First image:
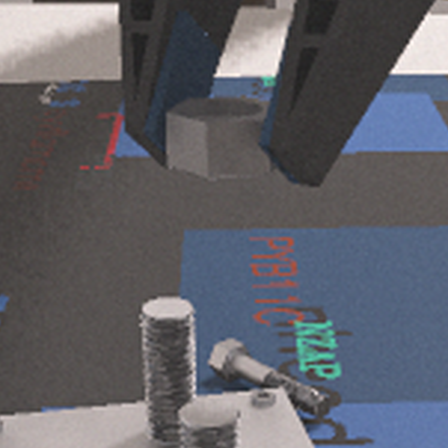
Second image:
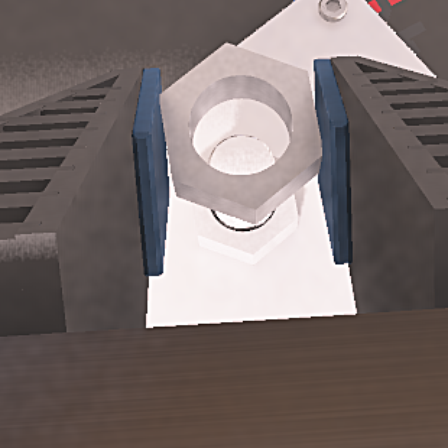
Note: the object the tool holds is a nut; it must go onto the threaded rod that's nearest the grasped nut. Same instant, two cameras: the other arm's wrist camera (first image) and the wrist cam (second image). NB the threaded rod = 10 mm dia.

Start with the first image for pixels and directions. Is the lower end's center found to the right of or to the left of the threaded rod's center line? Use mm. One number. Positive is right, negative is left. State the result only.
3.6

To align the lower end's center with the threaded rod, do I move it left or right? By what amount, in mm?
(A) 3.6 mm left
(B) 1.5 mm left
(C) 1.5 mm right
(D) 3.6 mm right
A

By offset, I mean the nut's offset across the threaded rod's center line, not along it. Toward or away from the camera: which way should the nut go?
Toward the camera

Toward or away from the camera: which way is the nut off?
Away from the camera
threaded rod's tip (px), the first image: (209, 411)
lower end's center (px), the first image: (227, 163)
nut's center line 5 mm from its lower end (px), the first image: (227, 131)
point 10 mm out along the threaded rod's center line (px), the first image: (208, 354)
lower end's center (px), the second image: (241, 145)
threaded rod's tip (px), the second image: (241, 166)
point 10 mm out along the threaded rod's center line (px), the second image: (240, 146)
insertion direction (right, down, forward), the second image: [-0.02, 0.32, 0.95]
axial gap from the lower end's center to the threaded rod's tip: 38.2 mm
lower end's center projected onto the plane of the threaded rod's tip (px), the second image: (245, 223)
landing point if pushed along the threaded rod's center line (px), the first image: (231, 389)

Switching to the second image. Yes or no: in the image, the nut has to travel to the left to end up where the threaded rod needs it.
Yes

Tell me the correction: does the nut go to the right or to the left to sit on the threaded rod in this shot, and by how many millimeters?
To the left, 0.6 millimeters
